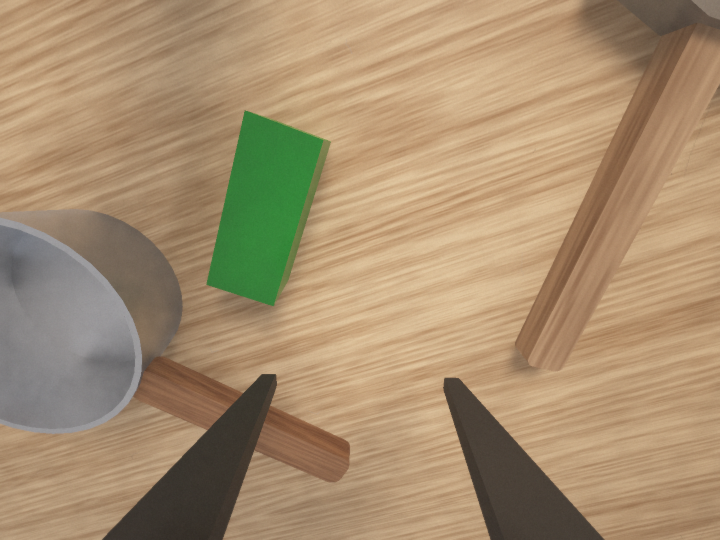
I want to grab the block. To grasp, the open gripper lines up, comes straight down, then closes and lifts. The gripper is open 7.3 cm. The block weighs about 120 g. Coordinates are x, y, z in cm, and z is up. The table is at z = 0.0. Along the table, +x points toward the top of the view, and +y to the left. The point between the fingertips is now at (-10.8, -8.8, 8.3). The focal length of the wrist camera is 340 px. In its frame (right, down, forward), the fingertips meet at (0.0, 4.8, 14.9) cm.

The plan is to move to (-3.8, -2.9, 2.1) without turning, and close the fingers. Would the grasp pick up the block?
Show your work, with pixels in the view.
Open fingertips: (184, 196) and (319, 198)
Their height above the table: 2.1 cm
Way in: clear.
The fingers overlap it by 1.7 cm from their tips.
Width at the pads: 4.0 cm
Once gripped, the pads press on it about 15° from head-on.
Weight: about 120 g
Center of mass: (270, 211), 0.8 cm horizontally from the middle of where it's gripped
The pads can hold that.
Answer: Yes

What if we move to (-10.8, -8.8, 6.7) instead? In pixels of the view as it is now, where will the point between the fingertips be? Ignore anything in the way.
(360, 360)

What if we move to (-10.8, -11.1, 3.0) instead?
(400, 322)

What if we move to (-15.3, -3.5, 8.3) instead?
(249, 458)

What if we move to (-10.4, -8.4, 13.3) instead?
(343, 479)
